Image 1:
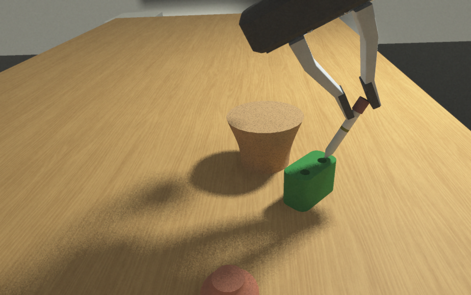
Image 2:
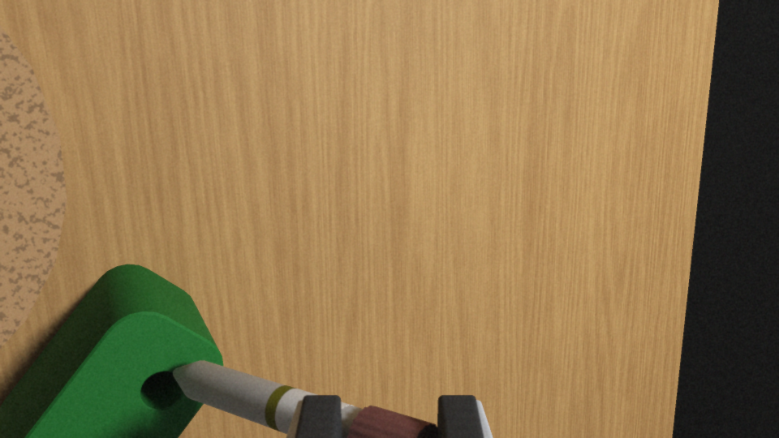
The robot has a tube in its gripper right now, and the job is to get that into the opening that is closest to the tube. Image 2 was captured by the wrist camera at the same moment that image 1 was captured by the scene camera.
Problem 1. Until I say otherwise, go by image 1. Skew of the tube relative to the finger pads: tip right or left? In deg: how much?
54 degrees left
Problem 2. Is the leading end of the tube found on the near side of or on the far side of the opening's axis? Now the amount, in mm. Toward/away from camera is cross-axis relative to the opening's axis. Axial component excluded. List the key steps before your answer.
Image 1: tip at (325, 157), opening at (322, 160)
Image 2: tip at (176, 372), opening at (162, 390)
Let g be the gap along the axis, d the offset away from image 1's camera, and s the offset to the right in image 1
s ≈ 3.1 mm
In image 1 it looks 3.4 mm out along the axis: 0.85 g + 0.52 d = 3.4
In image 2 it looks -3.2 mm out along the axis: 0.48 g - 0.83 d + 0.29 s = -3.2
Solving: g = 0.7 mm, d = 5.4 mm
Answer: 5.4 mm to the far side
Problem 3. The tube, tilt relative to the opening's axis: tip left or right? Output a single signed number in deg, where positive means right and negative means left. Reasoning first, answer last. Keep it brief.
Tip at (325, 157)
50 mm back along its center line: (350, 120)
If it were straight, that would be at (328, 117)
The difference has a component of 22.1 px right
At about 0.98 px/mm, that's 22.1 / 0.98 = 22.6 mm
Its rear end leans asin(22.6 / 50) = 27° that way, so its tip points left
Answer: -27
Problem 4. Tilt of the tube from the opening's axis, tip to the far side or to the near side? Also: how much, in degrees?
11 degrees to the near side
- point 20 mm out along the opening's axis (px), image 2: (173, 430)
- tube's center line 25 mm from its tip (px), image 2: (242, 394)
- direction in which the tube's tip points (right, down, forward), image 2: [-0.81, -0.07, 0.58]
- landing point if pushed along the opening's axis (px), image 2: (176, 371)
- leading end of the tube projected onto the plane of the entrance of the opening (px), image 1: (325, 158)
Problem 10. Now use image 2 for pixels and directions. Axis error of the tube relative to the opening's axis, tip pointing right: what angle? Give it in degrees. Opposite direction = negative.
-29
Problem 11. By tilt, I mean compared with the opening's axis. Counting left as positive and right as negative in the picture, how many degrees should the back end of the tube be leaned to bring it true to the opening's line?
29°
